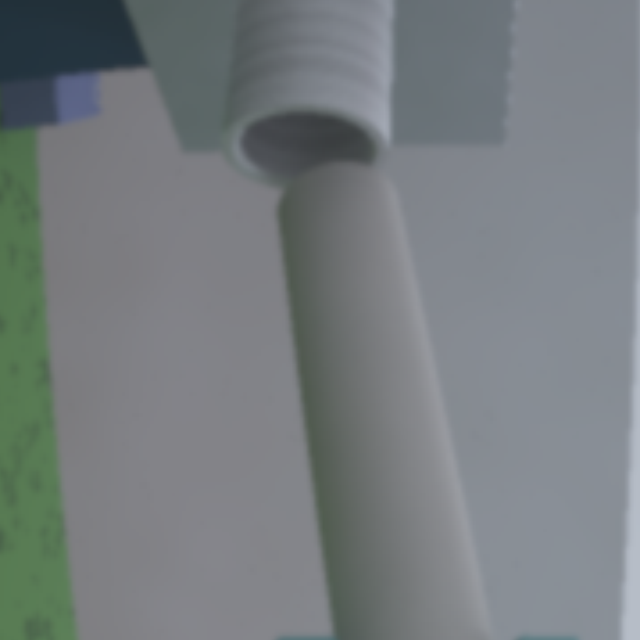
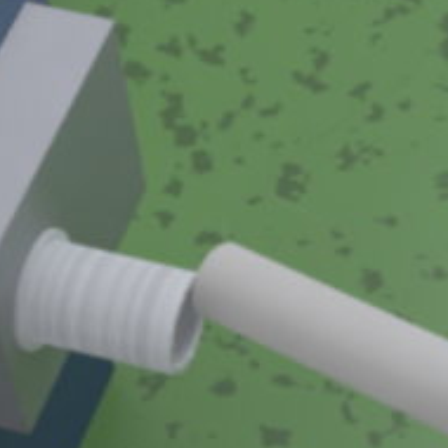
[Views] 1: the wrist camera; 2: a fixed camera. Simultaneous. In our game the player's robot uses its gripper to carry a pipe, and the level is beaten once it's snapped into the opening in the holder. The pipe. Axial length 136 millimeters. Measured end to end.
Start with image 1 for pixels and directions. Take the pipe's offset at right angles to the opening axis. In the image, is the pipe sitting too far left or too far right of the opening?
Right
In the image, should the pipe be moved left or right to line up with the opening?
Left
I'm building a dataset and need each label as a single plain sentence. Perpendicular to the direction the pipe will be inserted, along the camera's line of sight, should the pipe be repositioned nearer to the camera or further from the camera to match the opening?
It should be repositioned nearer to the camera.
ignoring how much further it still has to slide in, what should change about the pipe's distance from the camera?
make it closer
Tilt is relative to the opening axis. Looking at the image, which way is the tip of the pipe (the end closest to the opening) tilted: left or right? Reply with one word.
left
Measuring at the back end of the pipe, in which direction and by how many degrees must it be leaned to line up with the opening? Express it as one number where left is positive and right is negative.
+7.5°
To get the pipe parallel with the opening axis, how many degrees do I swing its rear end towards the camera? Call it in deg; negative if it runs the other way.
-19.8
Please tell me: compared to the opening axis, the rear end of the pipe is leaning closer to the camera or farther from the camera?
closer
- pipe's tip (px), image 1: [337, 207]
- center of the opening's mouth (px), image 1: [305, 150]
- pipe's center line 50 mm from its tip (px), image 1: [398, 558]
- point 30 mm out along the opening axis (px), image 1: [293, 393]
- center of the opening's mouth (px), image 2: [189, 324]
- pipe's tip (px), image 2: [218, 279]
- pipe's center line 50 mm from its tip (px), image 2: [439, 383]
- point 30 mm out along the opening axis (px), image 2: [345, 362]
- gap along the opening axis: 2.7 mm
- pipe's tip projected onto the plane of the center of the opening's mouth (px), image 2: [204, 276]
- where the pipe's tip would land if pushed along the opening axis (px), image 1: [338, 188]
